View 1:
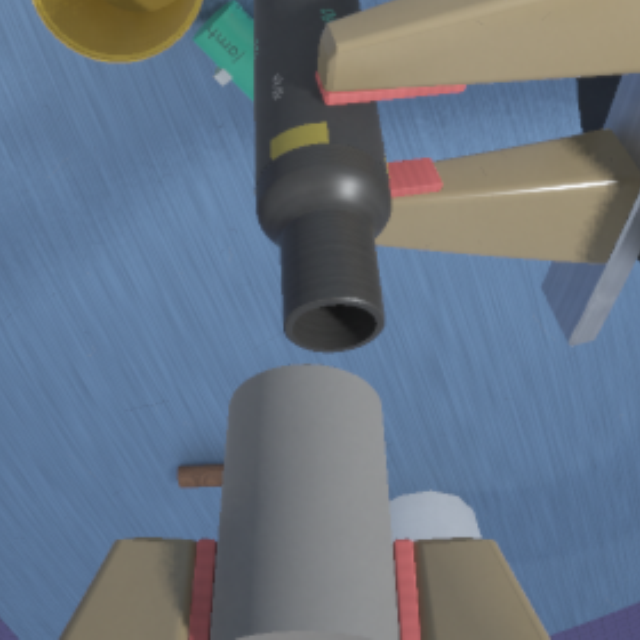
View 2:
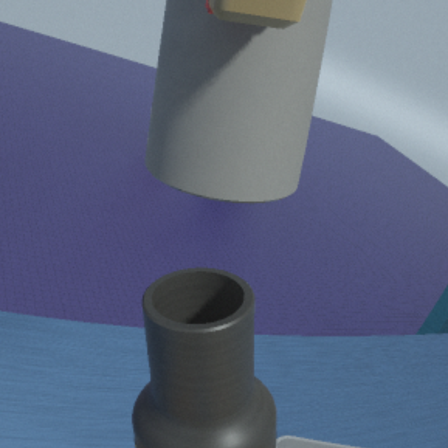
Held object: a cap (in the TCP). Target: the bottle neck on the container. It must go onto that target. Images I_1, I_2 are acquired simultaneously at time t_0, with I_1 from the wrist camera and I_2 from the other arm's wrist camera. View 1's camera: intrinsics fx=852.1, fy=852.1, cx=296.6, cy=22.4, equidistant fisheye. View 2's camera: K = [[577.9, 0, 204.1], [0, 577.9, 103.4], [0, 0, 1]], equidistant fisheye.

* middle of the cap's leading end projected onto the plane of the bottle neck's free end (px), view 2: (223, 274)
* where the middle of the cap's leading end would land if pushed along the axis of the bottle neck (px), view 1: (299, 314)
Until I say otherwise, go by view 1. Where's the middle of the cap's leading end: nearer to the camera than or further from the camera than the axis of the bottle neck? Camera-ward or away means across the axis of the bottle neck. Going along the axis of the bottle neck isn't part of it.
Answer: nearer
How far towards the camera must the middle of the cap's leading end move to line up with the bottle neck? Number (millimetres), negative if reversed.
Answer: -3
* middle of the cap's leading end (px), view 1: (305, 410)
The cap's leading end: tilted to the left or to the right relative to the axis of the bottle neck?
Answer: right
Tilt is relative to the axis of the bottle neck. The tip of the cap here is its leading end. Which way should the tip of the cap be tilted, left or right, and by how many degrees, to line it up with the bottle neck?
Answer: Left, 2 degrees
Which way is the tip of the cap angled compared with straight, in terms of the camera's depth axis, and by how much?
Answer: Away from the camera, 11°
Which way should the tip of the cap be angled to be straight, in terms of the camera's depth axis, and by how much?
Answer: Toward the camera, 11°
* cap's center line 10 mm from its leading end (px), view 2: (238, 65)
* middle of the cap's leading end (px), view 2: (221, 173)
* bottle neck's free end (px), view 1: (334, 327)
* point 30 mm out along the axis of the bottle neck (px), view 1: (358, 611)
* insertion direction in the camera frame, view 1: [-0.04, -0.60, 0.80]
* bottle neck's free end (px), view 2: (198, 296)
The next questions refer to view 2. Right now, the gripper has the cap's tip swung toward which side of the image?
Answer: Left
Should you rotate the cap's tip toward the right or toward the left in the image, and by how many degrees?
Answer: Toward the right, 11°
